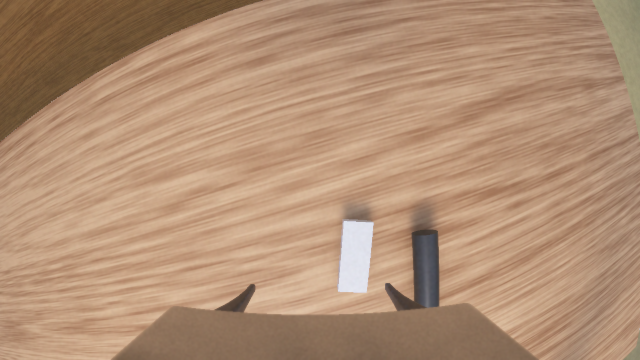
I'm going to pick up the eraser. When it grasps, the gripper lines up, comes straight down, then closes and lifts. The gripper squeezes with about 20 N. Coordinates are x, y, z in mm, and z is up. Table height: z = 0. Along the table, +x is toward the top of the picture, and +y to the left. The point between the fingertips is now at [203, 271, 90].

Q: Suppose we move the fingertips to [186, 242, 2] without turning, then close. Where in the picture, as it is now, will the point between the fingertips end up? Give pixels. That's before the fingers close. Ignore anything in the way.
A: [354, 269]

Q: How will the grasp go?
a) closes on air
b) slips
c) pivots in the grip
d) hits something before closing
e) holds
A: e
